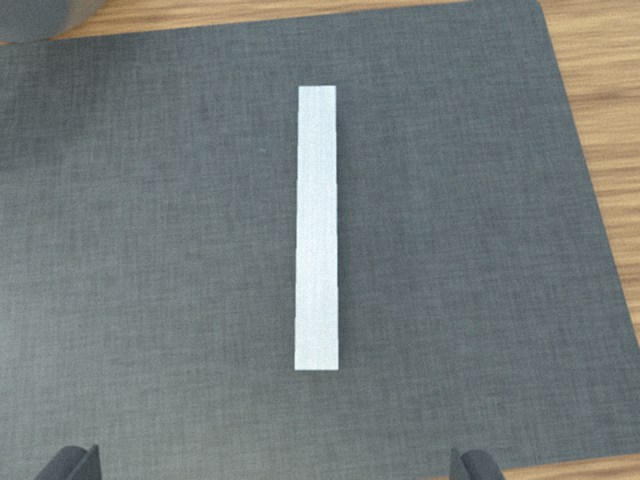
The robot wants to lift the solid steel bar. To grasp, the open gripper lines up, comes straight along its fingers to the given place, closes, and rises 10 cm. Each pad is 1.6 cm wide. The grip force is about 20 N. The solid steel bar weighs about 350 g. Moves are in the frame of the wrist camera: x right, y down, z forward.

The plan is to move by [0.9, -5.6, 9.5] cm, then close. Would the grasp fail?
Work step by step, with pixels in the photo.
Open fingertips: [232, 230] and [402, 232]
Their height above the table: 1.6 cm
Way in: clear.
The fingers overlap it by 0.8 cm from their tips.
Width at the pads: 1.7 cm
Once gripped, the pads press on it head-on.
Weight: about 350 g
Center of mass: [317, 221]
The pads can hold that.
Answer: No.

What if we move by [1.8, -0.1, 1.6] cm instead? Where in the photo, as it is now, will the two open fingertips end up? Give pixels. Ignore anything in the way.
[206, 435] and [500, 438]
